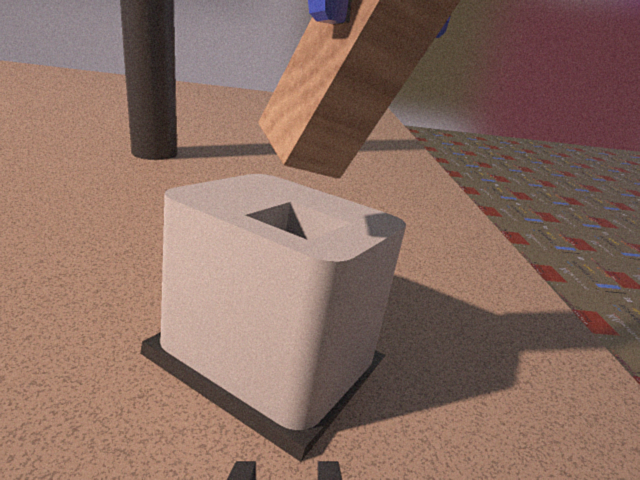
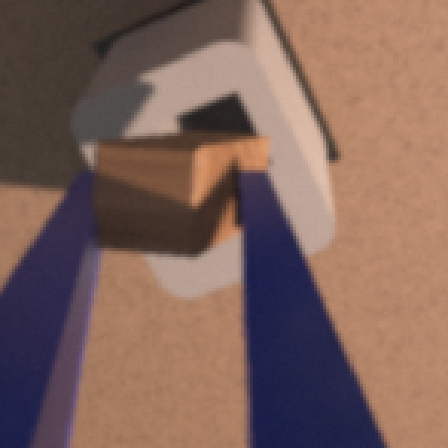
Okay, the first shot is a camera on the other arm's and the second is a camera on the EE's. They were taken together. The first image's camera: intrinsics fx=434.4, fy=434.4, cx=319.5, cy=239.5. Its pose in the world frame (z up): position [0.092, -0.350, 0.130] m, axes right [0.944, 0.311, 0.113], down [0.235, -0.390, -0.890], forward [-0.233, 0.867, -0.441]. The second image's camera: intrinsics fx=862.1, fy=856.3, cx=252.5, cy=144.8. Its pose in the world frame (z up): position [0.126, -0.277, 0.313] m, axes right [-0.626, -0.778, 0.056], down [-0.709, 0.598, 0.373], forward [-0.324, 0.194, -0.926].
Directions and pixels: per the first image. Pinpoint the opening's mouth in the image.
(298, 219)
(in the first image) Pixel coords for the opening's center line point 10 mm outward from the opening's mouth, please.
(303, 192)
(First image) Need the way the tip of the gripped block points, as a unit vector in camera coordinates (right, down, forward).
[-0.50, 0.71, 0.49]
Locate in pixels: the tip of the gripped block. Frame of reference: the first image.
(298, 152)
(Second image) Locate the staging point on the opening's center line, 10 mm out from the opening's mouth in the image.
(213, 158)
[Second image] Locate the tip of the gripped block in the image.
(228, 173)
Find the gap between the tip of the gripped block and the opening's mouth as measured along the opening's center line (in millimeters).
23.9 mm
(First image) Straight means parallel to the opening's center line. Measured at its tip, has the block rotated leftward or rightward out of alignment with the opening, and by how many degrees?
Leftward, 21°
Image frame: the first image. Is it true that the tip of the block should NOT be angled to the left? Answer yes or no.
yes
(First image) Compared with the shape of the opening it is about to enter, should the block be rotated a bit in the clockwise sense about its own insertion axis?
No
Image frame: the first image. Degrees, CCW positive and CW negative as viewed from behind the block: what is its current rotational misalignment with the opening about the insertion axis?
-25°
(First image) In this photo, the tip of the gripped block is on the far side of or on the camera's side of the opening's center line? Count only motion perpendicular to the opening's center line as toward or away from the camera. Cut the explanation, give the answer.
Camera's side
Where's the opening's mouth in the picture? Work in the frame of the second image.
(215, 144)
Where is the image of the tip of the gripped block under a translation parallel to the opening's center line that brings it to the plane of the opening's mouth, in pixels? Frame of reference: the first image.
(288, 221)
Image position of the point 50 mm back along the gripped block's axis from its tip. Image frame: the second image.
(173, 190)
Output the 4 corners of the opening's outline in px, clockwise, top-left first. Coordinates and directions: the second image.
(156, 124), (236, 90), (273, 165), (194, 196)
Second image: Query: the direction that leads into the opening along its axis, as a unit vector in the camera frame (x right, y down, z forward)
[0.02, -0.41, 0.91]
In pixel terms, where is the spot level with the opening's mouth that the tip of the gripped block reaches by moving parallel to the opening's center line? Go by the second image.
(232, 139)
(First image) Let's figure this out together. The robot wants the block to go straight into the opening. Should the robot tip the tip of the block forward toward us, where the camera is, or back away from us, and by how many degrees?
Forward toward us, 12 degrees.
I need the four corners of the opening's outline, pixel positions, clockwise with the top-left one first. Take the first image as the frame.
(244, 215), (290, 201), (350, 222), (309, 240)
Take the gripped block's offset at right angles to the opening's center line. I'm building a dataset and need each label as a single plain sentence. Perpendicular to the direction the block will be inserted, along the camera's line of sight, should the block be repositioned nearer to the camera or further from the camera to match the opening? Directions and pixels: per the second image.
It should be repositioned further from the camera.
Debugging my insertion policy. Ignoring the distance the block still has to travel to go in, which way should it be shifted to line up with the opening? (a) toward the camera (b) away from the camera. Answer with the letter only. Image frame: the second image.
b
